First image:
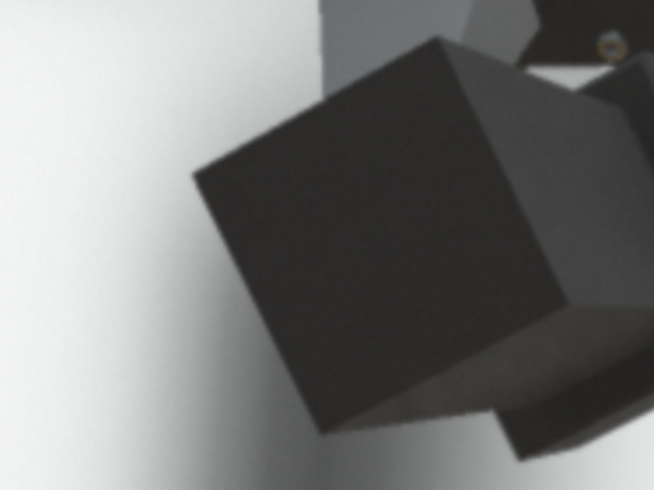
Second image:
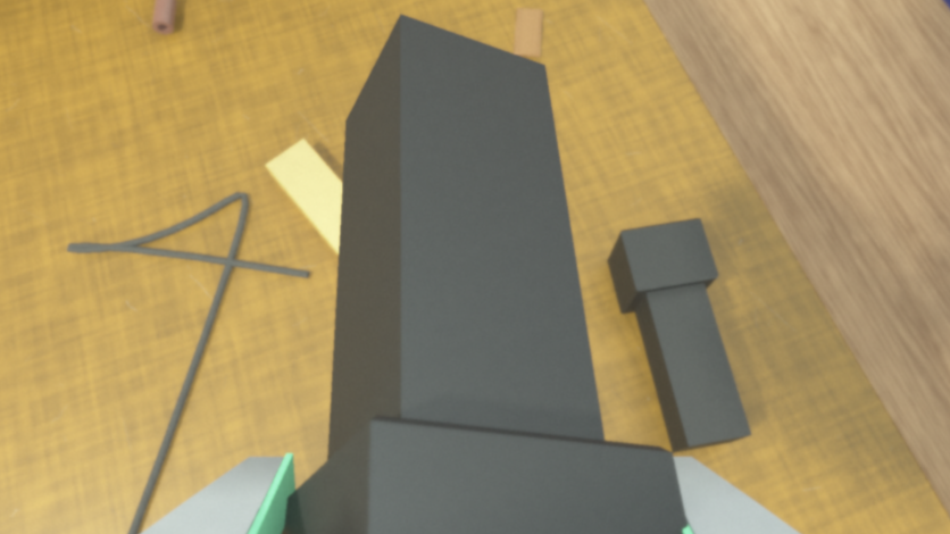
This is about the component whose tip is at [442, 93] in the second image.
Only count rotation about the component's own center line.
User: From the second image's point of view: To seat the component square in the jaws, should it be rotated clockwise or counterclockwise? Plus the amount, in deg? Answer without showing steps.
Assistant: Counterclockwise, 26.7°

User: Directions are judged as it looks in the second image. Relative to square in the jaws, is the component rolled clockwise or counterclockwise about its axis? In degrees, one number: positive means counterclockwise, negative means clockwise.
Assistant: -26.7

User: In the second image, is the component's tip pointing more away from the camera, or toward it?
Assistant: Away

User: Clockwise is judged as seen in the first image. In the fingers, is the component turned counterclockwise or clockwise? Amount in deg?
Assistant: Counterclockwise, 26.7°
